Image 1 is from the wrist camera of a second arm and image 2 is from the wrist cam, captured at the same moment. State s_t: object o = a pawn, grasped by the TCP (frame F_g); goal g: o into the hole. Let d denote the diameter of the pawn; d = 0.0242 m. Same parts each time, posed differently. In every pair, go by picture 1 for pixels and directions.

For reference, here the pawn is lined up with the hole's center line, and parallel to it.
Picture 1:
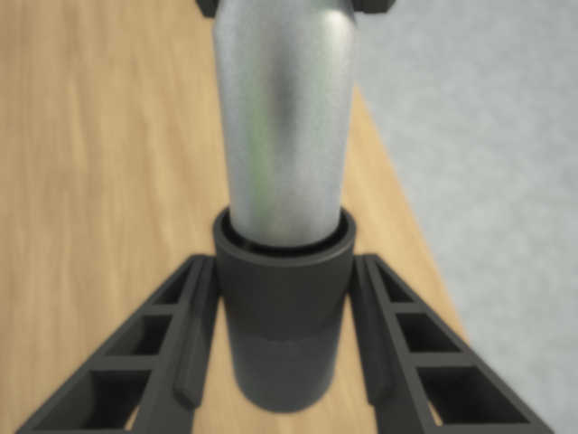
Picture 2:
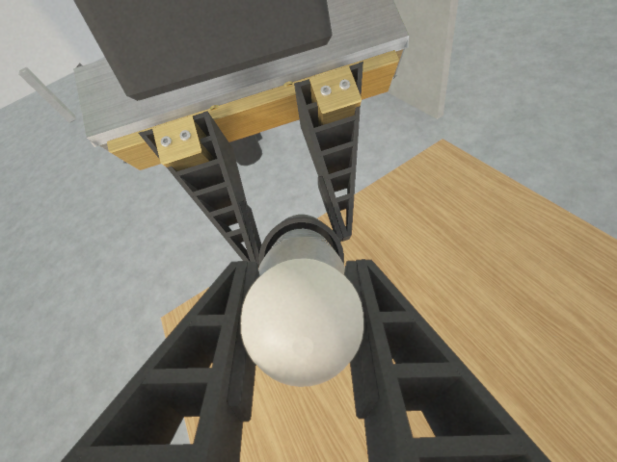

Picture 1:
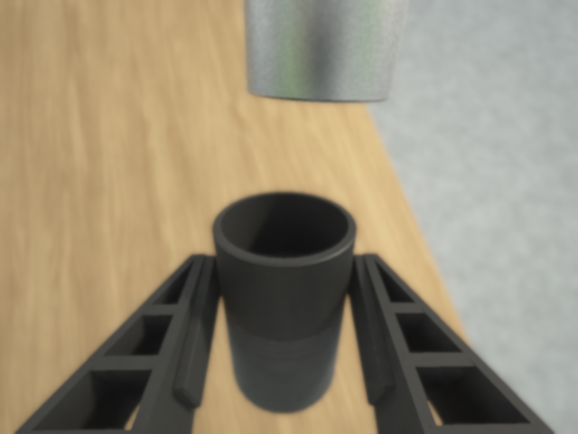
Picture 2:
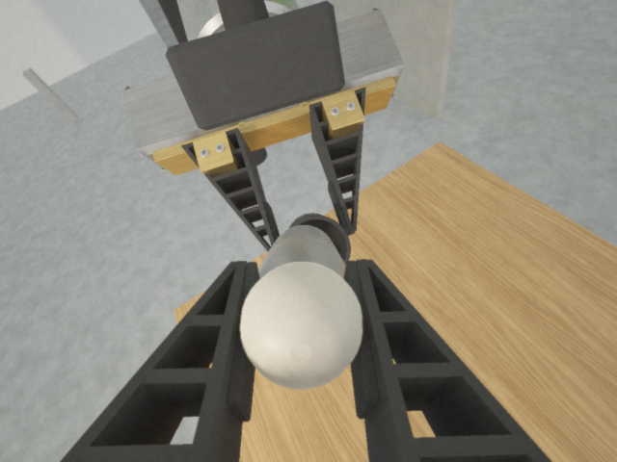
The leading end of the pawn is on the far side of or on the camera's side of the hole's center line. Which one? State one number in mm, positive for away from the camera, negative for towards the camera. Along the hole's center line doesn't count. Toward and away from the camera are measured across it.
-2.9

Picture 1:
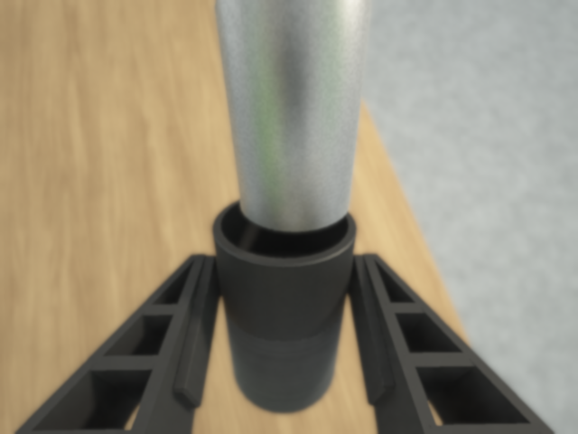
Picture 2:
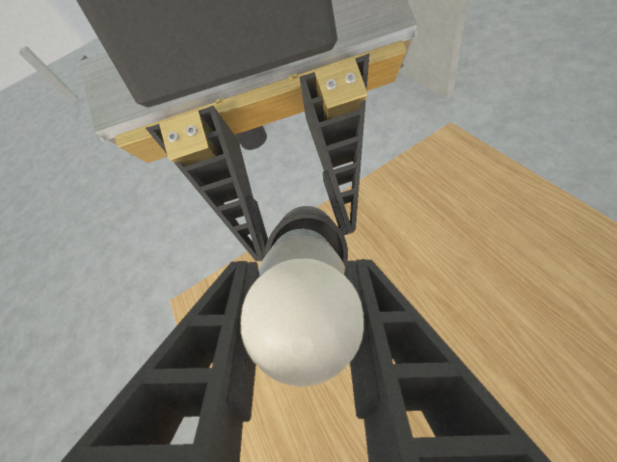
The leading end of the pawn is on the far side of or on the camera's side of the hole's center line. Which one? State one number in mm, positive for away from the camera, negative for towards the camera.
0.8
